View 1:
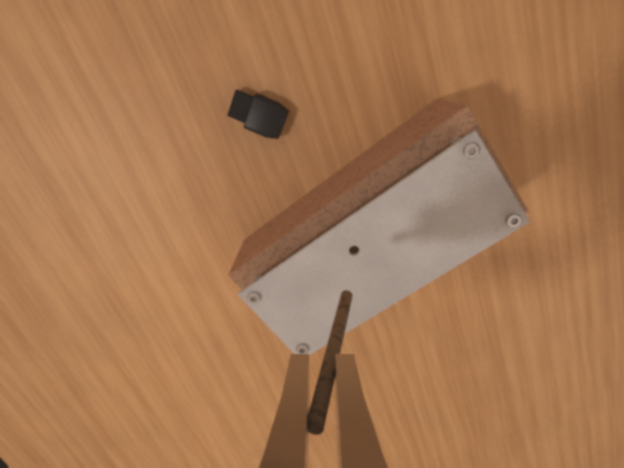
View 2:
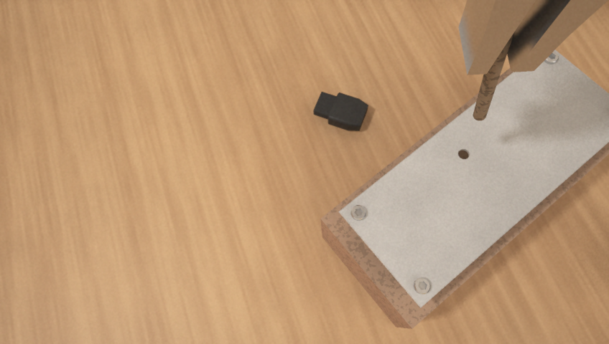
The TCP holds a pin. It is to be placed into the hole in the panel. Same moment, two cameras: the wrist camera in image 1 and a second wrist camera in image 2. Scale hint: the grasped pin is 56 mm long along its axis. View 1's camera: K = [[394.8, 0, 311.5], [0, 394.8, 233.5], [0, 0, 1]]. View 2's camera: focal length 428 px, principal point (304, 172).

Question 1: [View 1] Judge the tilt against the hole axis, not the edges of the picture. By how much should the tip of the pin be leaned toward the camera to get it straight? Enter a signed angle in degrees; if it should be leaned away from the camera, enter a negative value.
2°

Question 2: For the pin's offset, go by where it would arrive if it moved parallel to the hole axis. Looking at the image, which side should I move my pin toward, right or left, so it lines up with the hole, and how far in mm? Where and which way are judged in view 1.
Right, 5.4 mm

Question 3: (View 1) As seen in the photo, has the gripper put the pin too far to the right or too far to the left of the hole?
It has put it too far to the left.

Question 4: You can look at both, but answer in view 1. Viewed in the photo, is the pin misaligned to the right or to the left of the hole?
Left

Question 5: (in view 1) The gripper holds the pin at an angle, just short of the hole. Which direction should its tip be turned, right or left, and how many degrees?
Left, 11 degrees

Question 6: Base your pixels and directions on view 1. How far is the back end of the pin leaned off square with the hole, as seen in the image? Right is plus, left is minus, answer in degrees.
-11°

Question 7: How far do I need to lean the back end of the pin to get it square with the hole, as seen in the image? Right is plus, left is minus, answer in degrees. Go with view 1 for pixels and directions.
11°
